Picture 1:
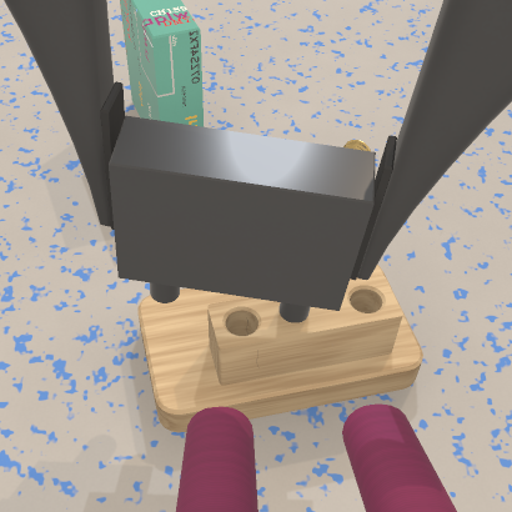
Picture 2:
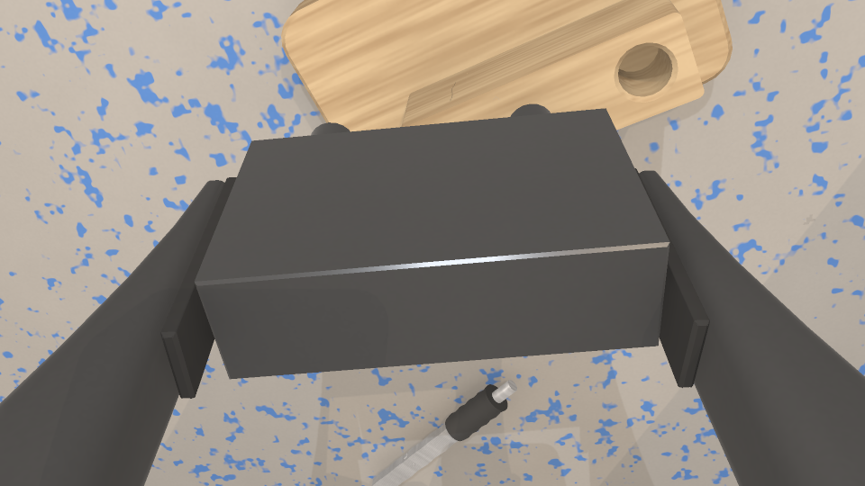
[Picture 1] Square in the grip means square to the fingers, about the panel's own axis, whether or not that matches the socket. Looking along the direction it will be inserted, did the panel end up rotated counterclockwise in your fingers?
Yes
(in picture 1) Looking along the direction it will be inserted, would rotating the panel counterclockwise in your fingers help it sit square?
No
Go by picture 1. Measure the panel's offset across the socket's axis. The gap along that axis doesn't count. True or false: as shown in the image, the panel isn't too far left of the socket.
False
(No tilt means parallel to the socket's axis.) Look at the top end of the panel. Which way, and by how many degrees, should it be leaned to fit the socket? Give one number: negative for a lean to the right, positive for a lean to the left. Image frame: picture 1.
+4°
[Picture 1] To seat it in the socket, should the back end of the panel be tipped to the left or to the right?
left
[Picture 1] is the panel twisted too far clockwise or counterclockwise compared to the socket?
clockwise
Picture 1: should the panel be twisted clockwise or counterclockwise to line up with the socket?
counterclockwise
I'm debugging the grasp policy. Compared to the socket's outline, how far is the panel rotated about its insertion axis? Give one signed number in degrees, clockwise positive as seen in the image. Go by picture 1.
21°
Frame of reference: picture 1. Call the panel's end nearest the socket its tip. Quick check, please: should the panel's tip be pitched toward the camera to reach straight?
Yes
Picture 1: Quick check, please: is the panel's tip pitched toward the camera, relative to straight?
No
